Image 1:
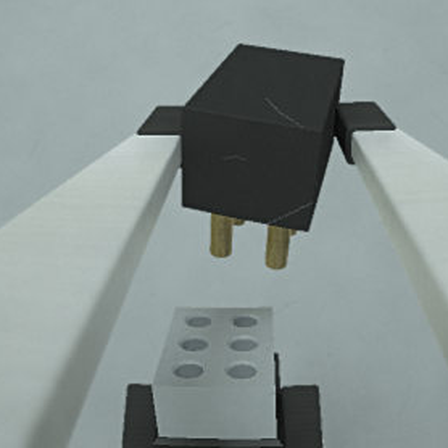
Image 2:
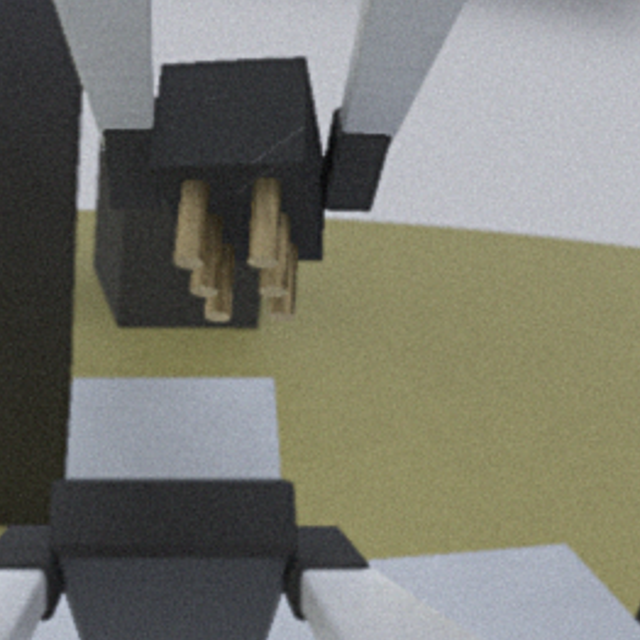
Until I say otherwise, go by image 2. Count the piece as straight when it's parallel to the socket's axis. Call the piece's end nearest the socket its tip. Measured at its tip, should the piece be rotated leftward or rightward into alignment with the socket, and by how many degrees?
Rightward, 6°

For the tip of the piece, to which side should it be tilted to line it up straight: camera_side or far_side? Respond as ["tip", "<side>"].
["tip", "camera_side"]

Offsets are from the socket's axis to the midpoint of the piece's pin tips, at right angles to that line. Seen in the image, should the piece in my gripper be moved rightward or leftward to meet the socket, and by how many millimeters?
Leftward, 11 mm
